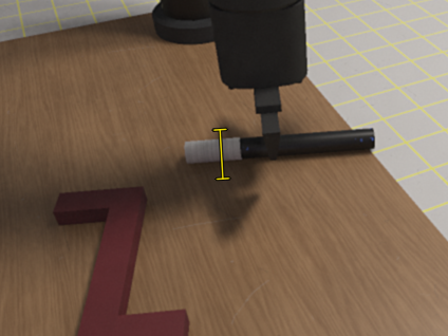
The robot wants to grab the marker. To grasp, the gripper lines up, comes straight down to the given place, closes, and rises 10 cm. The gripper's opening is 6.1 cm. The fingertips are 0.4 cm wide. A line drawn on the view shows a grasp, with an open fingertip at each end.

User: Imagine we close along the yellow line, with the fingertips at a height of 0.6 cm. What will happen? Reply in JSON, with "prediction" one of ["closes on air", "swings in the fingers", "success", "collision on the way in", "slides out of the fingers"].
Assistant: {"prediction": "success"}
